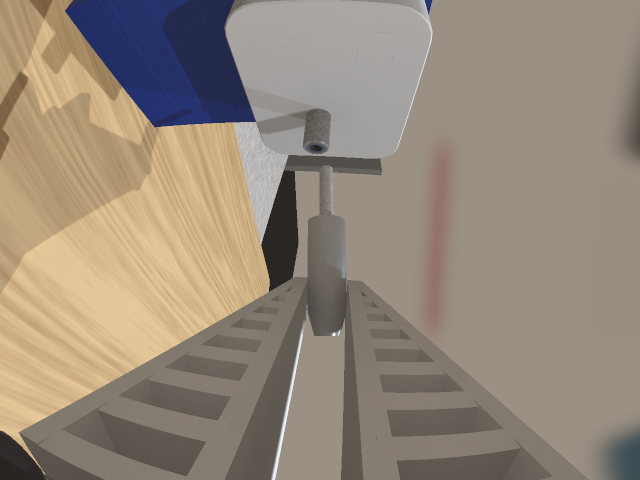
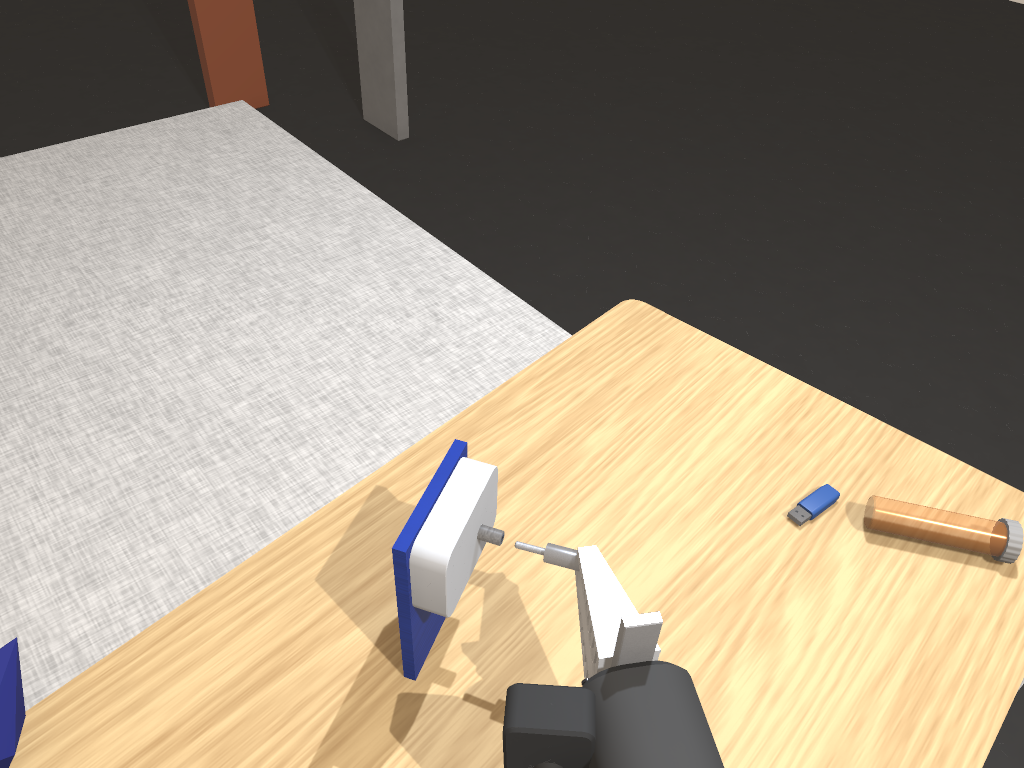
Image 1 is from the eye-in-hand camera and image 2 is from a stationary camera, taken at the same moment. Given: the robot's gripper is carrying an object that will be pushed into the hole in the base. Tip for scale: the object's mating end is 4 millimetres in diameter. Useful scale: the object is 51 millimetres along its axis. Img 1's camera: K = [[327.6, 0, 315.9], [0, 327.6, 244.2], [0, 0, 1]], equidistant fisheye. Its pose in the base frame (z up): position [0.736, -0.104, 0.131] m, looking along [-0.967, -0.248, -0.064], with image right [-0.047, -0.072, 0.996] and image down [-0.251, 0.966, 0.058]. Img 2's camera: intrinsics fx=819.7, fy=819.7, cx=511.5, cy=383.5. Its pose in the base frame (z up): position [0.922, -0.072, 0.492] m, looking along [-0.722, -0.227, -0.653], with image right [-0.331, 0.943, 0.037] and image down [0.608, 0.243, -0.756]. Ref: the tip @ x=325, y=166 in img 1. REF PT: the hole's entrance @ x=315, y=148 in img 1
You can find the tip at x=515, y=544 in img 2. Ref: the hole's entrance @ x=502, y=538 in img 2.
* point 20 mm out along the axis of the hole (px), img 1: x=311, y=203
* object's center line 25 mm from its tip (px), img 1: x=326, y=244
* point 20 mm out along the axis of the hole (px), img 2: x=535, y=548
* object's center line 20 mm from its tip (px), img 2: x=549, y=553
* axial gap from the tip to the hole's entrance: 9.2 mm
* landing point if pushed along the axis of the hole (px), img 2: x=500, y=539
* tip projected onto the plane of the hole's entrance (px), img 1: x=327, y=142
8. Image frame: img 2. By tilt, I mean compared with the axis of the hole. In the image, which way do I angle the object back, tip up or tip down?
Tip up
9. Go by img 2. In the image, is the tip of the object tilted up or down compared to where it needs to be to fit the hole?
down
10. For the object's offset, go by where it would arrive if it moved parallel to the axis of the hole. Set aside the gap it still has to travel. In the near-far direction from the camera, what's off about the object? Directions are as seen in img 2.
It's too near the camera.
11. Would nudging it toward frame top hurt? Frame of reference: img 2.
No
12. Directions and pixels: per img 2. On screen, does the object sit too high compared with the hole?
No
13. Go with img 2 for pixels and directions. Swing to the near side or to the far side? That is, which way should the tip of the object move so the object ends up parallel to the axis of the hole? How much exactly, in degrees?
3° to the near side
